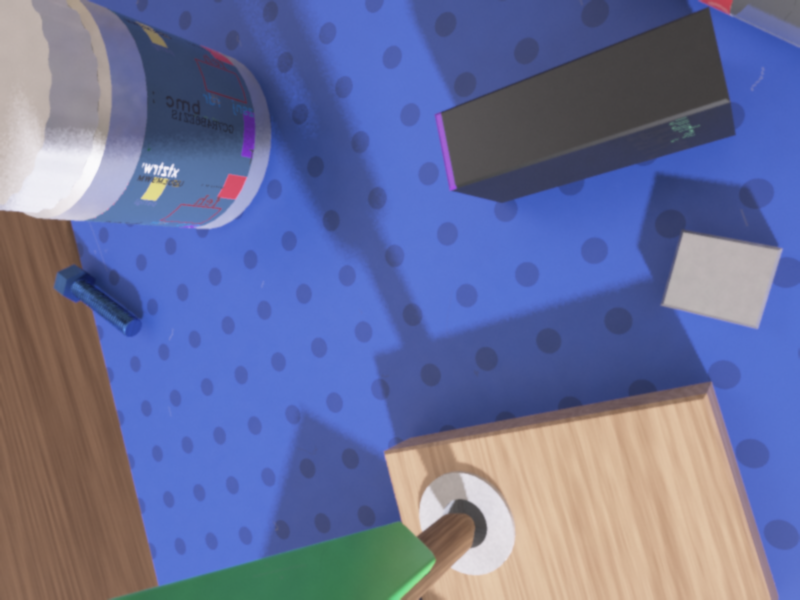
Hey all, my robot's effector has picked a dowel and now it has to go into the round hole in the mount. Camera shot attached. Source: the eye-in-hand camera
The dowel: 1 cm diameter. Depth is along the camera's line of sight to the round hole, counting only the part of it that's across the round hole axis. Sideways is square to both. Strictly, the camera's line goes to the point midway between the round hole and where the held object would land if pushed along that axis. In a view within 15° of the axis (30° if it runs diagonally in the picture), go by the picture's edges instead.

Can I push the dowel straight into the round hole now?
Yes. It's lined up and straight, so push it straight in.
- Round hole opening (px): x=464, y=523
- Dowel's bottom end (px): x=464, y=524
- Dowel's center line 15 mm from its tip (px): x=437, y=548
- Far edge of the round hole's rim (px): x=448, y=537
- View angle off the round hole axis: 33.0°
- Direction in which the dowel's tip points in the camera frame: [0.50, -0.04, 0.86]
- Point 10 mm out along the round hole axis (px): x=447, y=539
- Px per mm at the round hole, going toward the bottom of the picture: 4.2
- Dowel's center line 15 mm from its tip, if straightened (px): x=437, y=548
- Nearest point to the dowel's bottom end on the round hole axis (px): x=464, y=523
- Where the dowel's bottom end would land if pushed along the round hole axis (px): x=464, y=524
